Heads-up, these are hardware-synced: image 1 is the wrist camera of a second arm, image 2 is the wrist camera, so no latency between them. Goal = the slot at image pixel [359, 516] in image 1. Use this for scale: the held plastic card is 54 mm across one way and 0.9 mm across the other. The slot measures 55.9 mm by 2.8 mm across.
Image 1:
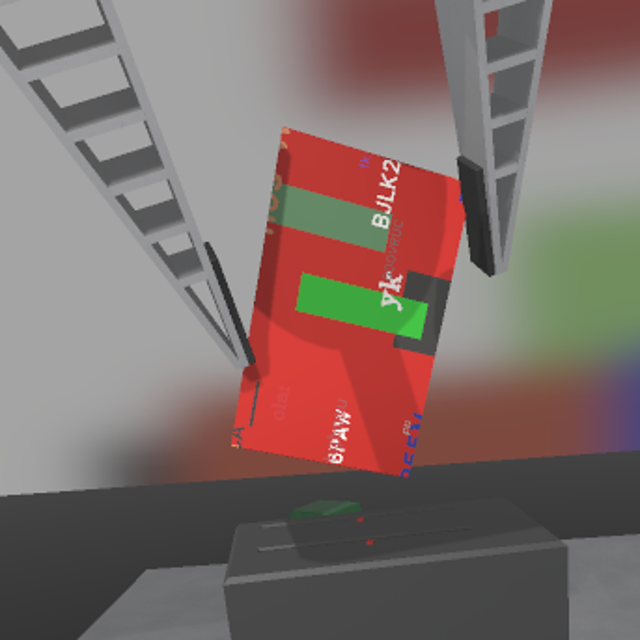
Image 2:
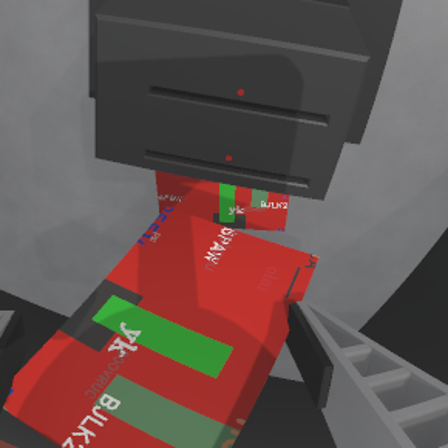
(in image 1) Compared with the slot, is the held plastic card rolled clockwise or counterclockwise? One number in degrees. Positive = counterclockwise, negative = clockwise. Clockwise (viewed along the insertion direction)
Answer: 5

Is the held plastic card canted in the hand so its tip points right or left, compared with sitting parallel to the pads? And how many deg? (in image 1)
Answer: 31 deg left

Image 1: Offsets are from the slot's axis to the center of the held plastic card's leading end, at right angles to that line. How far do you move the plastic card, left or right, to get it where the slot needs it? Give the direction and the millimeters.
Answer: 9.2 mm right

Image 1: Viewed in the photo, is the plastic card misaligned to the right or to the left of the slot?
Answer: Left

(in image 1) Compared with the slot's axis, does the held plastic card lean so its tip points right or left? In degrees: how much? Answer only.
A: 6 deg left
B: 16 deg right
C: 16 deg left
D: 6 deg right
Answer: C

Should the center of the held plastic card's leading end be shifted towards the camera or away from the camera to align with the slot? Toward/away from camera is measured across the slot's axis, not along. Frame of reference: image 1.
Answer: towards

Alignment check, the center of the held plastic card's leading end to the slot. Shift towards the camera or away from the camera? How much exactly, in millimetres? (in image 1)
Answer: 12.8 mm towards

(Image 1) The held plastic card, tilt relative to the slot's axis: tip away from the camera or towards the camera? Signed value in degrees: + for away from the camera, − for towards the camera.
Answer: -1

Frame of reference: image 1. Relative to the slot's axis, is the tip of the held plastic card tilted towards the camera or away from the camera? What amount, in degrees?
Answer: 1 deg towards
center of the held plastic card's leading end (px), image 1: (322, 462)
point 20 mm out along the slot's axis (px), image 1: (353, 448)
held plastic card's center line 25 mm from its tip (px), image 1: (338, 379)
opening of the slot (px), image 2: (226, 169)
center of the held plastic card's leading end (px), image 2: (240, 232)
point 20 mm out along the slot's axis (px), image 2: (218, 210)
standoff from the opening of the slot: 14.5 mm
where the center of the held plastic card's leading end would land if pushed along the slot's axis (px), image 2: (244, 202)
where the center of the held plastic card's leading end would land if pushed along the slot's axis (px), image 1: (327, 509)

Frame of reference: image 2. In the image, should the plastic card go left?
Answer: Yes

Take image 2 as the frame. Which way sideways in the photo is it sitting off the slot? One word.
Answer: right
